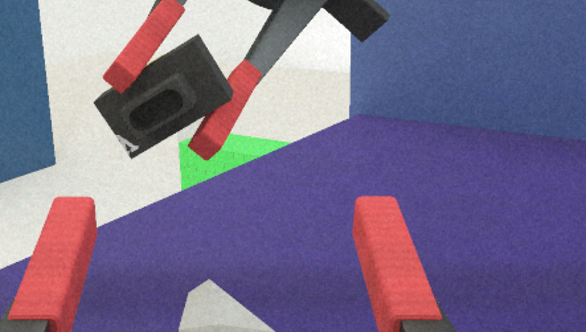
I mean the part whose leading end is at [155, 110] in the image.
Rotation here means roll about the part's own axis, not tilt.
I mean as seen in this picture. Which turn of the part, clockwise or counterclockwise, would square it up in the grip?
Counterclockwise
